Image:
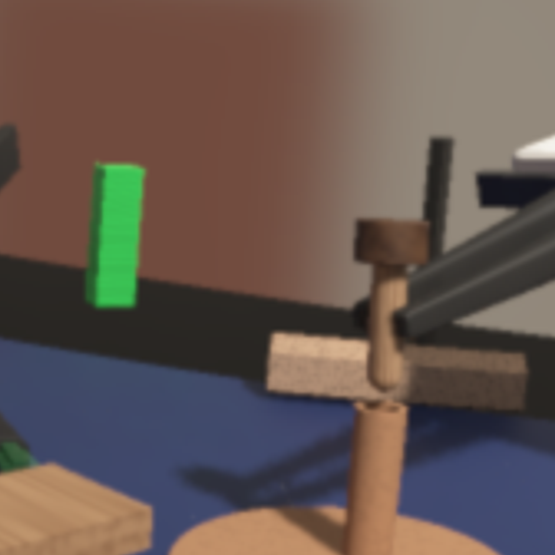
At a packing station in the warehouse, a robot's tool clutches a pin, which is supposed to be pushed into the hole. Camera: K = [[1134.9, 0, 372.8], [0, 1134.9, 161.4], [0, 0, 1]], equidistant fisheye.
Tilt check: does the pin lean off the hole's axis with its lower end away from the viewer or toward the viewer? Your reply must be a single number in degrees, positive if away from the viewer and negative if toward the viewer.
-4
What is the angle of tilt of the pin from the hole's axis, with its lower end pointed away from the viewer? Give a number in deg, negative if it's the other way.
-4
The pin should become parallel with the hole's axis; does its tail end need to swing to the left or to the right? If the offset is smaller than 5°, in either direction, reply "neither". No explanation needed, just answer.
neither
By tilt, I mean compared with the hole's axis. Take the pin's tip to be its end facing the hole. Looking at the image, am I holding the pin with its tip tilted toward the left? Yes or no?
No
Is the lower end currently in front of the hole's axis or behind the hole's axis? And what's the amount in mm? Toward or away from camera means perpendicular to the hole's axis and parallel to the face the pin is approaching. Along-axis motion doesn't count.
Hard to tell from this view: probably between 5.0 mm in front and 9.0 mm behind. I'd look again from closer, or from another side.
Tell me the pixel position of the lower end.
(383, 391)
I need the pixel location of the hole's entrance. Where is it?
(381, 406)
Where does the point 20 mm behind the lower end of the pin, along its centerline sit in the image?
(387, 310)
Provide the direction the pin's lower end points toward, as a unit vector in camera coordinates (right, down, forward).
[-0.05, 1.00, -0.02]
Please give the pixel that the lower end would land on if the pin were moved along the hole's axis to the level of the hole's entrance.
(382, 406)
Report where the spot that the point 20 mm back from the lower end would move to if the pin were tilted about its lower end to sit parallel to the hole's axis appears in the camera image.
(391, 311)
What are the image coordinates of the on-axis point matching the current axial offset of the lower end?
(382, 392)
